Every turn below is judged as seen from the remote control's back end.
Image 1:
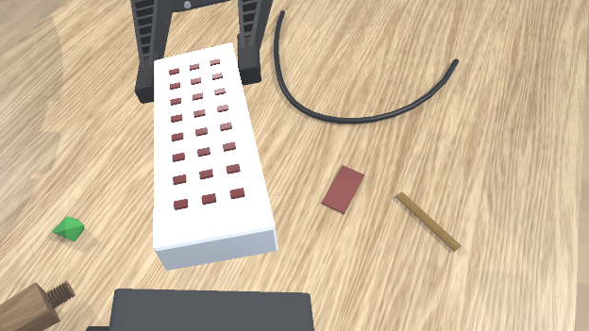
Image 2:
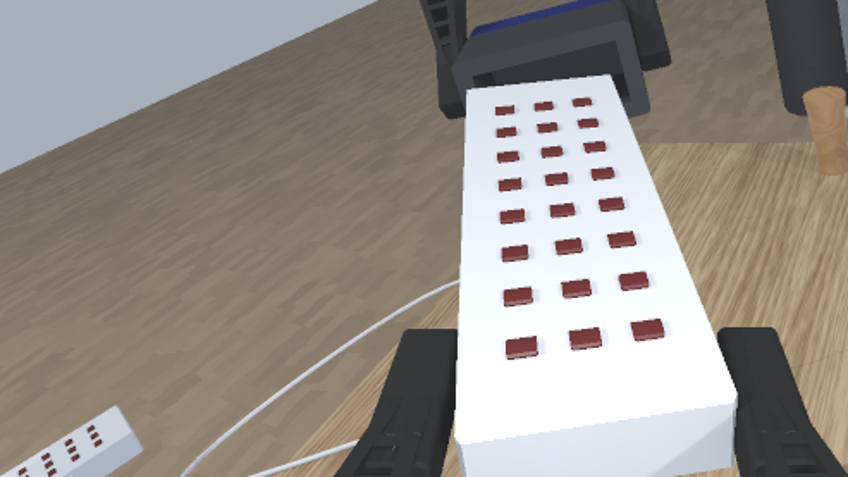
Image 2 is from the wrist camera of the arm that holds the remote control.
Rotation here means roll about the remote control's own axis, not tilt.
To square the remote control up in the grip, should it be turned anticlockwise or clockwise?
clockwise
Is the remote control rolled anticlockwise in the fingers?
yes
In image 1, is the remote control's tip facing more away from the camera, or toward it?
toward
